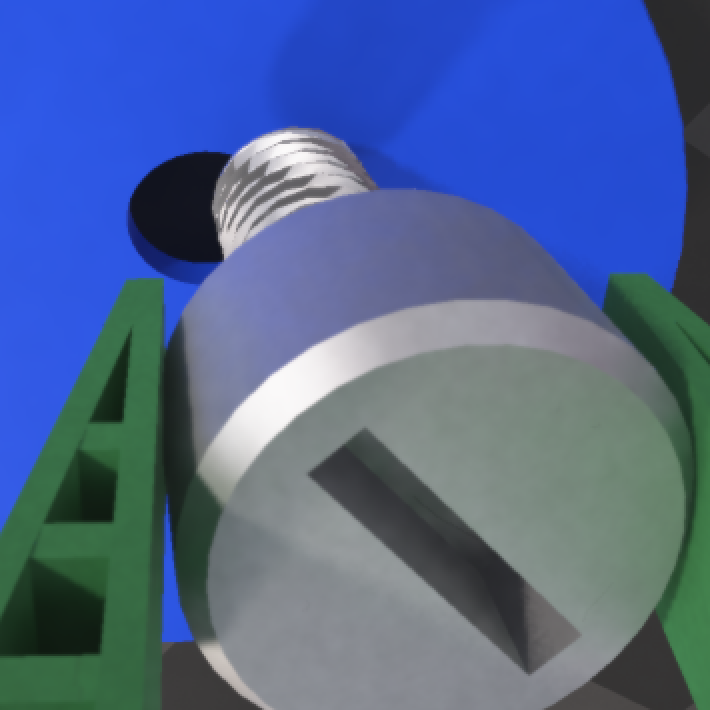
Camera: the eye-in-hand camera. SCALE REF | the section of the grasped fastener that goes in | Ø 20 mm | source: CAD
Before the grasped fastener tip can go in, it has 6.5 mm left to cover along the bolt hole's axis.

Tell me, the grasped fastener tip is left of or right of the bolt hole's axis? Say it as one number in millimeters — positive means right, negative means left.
10.9
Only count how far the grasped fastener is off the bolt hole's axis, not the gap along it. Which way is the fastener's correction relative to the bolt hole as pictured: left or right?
Left
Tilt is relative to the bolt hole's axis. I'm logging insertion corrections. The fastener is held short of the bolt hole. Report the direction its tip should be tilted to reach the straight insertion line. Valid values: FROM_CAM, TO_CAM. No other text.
TO_CAM
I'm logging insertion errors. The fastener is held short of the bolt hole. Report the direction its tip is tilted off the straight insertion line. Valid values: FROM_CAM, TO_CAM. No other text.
FROM_CAM
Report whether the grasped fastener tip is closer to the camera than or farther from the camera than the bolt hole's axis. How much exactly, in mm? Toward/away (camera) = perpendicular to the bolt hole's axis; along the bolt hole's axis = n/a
closer, 6.6 mm
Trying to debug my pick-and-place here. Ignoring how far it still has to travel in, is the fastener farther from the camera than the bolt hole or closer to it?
Closer
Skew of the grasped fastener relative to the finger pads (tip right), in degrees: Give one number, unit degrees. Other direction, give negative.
-6
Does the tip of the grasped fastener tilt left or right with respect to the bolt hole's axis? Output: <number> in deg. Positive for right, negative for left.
-7
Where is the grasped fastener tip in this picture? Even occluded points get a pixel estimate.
[289, 198]
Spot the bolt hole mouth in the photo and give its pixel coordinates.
[206, 220]
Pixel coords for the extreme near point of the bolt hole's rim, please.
[198, 151]
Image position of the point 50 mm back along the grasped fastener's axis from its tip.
[424, 498]
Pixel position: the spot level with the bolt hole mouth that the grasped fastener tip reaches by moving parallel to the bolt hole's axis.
[284, 170]
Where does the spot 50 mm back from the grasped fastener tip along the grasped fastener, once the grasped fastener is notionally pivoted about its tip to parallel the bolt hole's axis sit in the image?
[351, 562]
